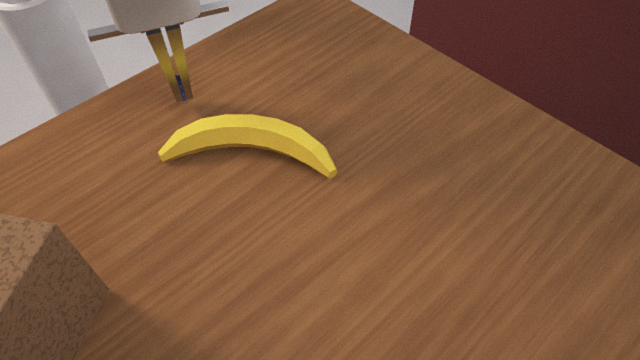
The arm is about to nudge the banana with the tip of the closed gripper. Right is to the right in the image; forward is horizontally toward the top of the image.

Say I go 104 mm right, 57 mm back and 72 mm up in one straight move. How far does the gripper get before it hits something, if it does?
All the way
